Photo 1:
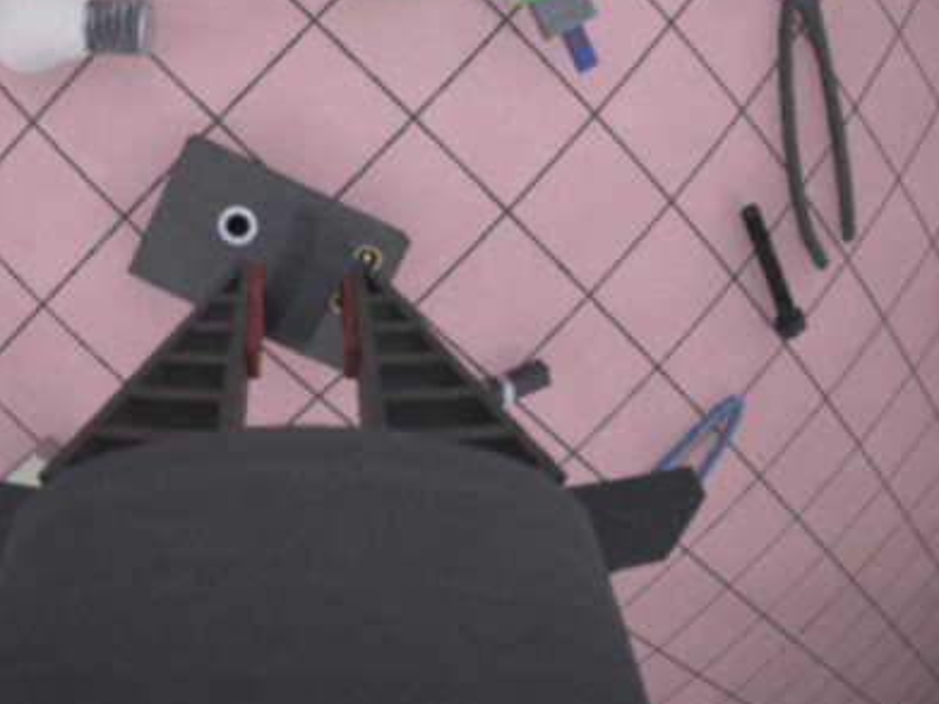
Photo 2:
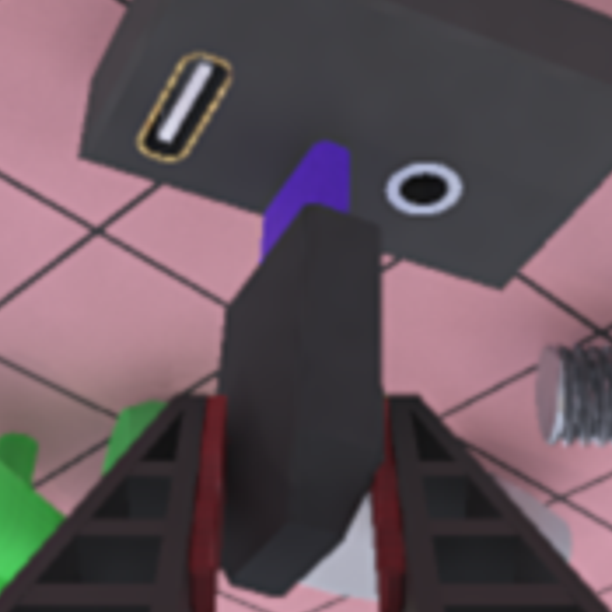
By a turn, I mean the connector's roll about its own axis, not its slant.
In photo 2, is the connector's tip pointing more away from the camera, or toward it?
Away

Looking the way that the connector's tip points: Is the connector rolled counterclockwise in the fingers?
No

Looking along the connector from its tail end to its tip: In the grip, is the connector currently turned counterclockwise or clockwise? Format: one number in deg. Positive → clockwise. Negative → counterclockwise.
26.5

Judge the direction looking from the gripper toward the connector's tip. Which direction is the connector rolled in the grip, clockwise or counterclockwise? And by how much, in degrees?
26.5 deg clockwise
